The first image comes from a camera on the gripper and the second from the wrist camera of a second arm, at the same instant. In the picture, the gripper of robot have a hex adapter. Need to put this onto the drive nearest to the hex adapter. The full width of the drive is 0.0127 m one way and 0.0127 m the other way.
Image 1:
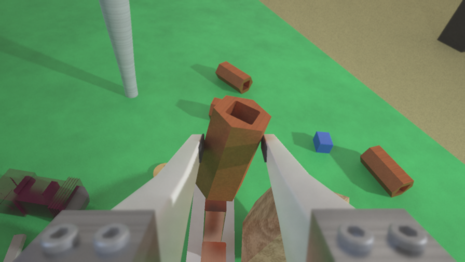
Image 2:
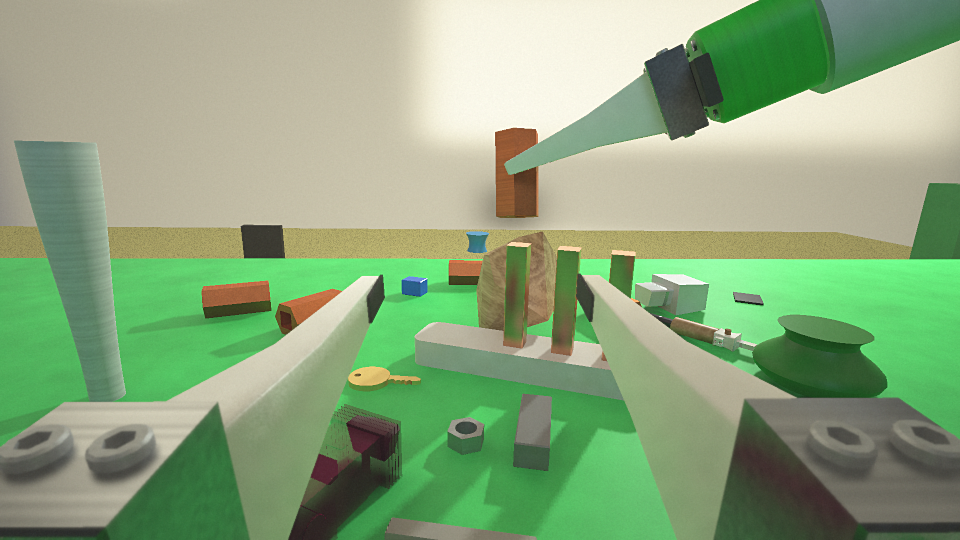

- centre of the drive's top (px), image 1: [215, 201]
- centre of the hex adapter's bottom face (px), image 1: [217, 183]
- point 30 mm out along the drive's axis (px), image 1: [219, 170]
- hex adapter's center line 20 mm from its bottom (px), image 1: [226, 157]
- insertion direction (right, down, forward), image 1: [-0.10, 0.72, 0.69]
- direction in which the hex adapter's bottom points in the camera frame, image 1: [-0.26, 0.76, 0.60]
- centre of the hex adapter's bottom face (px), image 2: [517, 216]
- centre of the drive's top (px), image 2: [519, 244]
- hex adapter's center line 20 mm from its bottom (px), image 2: [517, 183]
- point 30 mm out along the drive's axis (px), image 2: [521, 194]
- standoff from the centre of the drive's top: 16.6 mm
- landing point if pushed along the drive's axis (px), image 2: [516, 244]
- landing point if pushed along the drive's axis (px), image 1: [216, 199]
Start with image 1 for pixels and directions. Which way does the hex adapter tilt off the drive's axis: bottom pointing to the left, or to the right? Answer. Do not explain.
left
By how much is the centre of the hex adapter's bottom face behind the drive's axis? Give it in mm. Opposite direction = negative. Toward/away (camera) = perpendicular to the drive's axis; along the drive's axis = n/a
1.6
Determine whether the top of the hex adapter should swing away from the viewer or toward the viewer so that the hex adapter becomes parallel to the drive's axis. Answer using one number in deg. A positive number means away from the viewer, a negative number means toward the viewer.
-6
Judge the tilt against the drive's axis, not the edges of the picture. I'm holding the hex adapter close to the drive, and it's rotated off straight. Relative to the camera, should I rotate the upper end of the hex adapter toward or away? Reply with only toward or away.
toward
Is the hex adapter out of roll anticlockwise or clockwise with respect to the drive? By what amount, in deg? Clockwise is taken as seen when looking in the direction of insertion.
clockwise, 24°
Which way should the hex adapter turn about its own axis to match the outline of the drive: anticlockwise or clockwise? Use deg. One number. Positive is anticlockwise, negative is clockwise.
24
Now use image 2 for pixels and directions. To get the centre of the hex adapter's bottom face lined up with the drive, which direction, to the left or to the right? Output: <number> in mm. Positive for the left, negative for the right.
-1.6
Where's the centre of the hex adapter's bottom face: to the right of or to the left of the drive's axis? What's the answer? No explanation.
left
